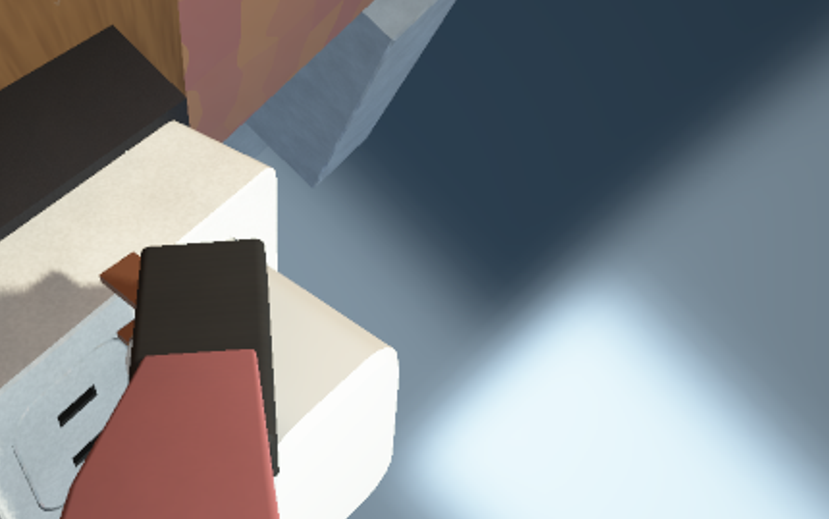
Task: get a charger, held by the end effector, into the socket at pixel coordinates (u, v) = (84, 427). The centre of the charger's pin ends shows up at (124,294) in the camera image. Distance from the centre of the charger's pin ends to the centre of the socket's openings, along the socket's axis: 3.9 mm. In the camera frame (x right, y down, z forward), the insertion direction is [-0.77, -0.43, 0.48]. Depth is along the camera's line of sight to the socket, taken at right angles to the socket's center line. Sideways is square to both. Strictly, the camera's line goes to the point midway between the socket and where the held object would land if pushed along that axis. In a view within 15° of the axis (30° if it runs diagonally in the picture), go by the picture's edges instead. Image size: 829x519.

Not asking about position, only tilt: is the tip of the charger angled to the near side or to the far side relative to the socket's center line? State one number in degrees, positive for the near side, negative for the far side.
-5
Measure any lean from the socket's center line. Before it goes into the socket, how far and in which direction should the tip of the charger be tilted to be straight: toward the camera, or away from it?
5° toward the camera
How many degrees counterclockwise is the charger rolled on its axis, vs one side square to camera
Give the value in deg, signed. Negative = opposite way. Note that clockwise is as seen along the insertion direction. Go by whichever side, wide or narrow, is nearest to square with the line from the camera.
-24
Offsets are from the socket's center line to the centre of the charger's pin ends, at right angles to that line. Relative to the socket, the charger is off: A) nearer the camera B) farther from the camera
A
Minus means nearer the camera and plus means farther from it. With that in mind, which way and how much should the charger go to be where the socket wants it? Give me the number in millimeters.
+20.3 mm
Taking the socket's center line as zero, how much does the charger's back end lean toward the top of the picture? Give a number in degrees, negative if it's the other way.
-5
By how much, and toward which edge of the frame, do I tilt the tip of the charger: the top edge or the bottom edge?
5° toward the bottom edge
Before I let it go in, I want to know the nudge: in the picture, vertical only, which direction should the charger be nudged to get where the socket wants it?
Down
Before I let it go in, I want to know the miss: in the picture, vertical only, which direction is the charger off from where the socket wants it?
Up
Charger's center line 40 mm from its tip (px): (324,456)
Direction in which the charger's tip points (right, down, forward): [-0.69, -0.46, 0.56]
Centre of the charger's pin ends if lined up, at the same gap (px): (100,439)
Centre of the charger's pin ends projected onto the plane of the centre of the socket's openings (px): (106,283)
